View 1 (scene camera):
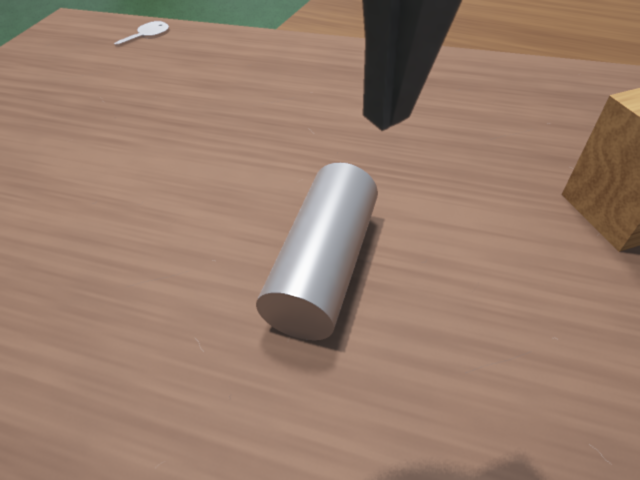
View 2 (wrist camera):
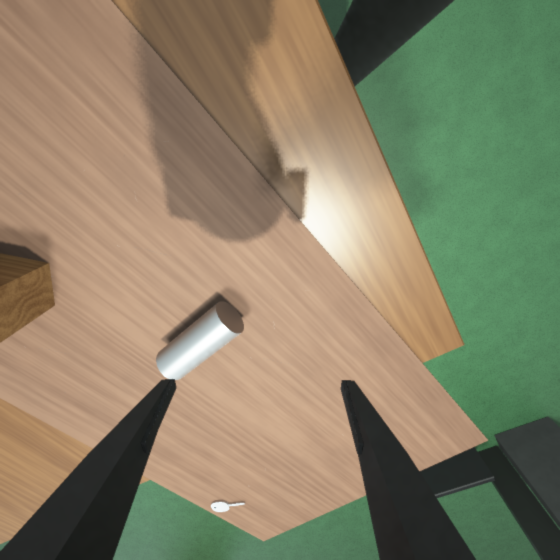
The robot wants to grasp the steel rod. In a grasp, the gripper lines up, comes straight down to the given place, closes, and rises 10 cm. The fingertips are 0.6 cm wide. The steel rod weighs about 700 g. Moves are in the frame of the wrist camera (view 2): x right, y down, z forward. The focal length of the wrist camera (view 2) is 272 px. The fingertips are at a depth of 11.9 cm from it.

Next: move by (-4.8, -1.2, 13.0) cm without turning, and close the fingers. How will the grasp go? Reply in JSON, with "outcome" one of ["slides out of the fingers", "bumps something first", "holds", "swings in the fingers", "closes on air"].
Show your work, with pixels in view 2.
Open fingertips: (178, 316) and (256, 316)
Their height above the table: 2.6 cm
Way in: clear.
The fingers overlap it by 1.0 cm from their tips.
They meet a corner or a slope.
That's too steep for friction to hold.
Answer: {"outcome": "slides out of the fingers"}

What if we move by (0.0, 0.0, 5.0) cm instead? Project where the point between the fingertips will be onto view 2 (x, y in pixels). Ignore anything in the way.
(264, 352)

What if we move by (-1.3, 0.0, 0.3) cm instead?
(230, 380)
